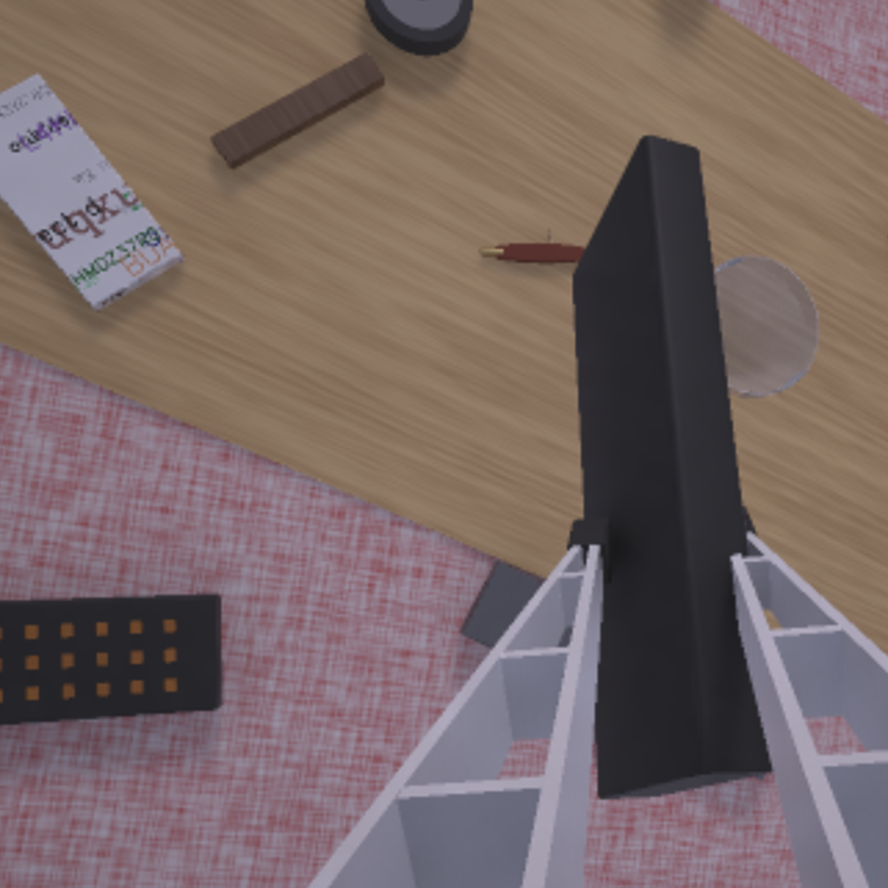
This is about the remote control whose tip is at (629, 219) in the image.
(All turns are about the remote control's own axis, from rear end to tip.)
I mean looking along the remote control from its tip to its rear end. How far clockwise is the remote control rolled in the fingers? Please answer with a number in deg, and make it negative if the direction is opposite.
-25

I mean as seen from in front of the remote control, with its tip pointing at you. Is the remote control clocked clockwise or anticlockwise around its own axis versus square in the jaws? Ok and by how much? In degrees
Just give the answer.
25° anticlockwise

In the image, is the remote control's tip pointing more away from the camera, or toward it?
Away

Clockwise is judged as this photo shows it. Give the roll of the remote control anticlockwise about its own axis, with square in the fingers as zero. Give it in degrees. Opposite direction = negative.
-25

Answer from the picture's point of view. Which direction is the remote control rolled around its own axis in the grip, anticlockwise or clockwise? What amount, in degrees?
25° clockwise
